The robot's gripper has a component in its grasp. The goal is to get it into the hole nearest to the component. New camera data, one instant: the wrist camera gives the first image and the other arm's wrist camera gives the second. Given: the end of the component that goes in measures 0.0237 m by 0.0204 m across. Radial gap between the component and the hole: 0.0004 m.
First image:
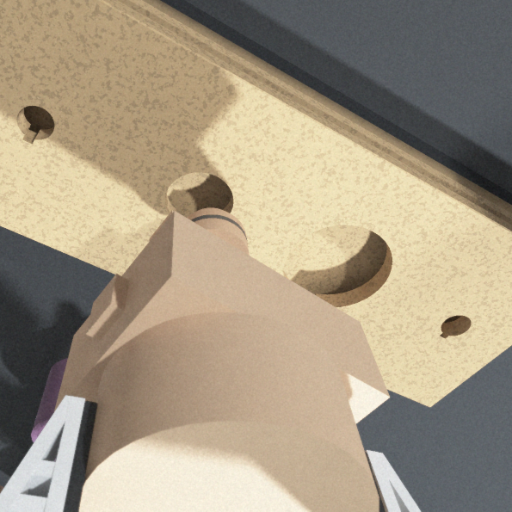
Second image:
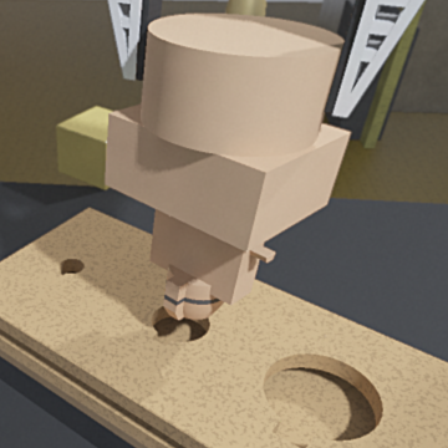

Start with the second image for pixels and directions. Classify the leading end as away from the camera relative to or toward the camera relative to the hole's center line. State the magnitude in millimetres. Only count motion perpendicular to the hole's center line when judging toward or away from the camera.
2.8 mm toward

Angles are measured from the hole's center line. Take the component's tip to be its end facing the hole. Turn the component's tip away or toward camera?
away

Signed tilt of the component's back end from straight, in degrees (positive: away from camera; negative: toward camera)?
+4°

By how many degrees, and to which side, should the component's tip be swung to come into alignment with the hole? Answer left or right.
2 degrees, right

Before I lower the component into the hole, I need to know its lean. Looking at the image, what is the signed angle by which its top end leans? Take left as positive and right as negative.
-2°

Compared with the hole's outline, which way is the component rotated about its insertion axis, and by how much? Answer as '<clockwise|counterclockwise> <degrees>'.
clockwise 6
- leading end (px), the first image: [210, 230]
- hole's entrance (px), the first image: [199, 201]
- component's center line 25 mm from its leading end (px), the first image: [213, 283]
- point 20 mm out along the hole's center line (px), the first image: [198, 241]
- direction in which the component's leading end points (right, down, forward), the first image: [-0.02, -0.50, 0.87]
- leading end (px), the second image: [192, 305]
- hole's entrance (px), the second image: [180, 321]
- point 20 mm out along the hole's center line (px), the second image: [186, 277]
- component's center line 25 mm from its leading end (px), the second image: [204, 242]
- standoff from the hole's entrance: 10.6 mm
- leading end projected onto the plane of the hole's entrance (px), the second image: [189, 328]
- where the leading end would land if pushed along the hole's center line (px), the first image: [210, 209]

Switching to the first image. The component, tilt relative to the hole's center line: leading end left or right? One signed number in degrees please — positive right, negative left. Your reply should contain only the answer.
-2

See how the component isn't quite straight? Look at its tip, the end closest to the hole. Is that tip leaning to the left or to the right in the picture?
Left
